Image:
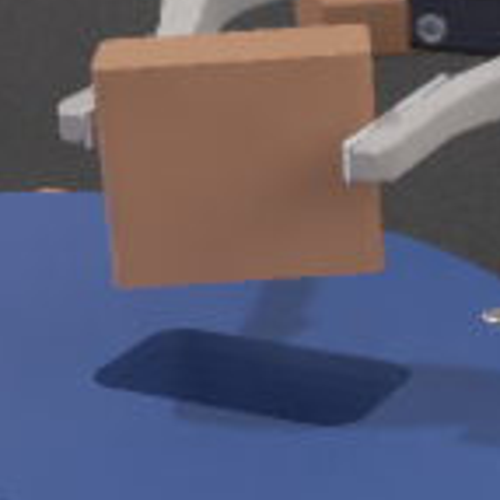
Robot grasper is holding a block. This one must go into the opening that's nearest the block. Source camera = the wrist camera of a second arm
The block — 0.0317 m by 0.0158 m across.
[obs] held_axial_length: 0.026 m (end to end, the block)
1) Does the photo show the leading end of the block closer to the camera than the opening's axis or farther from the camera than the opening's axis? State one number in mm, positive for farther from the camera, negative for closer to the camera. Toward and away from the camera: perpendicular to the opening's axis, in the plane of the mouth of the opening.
-3
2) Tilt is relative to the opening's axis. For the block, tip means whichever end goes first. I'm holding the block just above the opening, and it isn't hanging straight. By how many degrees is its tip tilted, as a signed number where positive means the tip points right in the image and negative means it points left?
2.1°
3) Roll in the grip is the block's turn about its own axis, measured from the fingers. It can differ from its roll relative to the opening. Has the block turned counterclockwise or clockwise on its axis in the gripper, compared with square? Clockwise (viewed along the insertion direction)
Counterclockwise
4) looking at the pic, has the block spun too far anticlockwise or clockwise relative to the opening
anticlockwise
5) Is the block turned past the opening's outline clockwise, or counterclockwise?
counterclockwise
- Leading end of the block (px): x=249, y=259
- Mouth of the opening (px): x=251, y=374
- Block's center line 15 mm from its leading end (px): x=239, y=138
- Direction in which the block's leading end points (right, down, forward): [0.06, 0.93, 0.37]
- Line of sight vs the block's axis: 71.9°
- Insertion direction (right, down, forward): [0.02, 0.92, 0.39]
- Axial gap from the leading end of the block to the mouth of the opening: 16 mm
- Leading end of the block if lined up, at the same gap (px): x=246, y=250
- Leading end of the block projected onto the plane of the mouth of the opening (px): x=255, y=384
